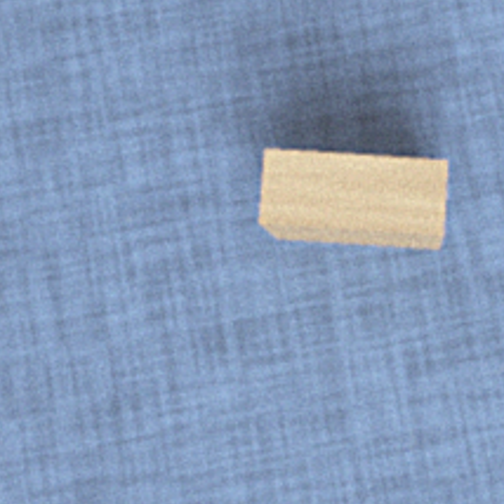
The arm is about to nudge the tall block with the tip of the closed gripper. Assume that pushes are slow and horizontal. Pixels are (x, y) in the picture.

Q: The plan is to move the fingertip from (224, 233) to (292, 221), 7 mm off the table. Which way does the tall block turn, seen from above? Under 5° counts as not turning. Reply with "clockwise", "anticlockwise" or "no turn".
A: no turn
